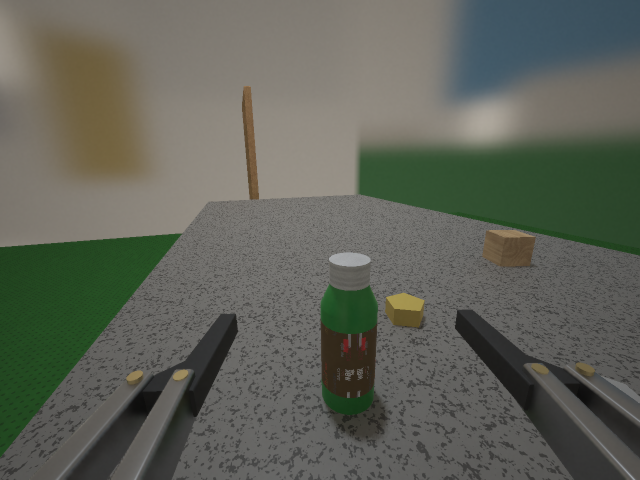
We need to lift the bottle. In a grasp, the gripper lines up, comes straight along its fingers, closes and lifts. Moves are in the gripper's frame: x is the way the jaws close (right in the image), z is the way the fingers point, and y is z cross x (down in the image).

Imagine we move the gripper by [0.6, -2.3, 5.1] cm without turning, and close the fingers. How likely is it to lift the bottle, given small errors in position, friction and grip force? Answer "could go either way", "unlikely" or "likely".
unlikely
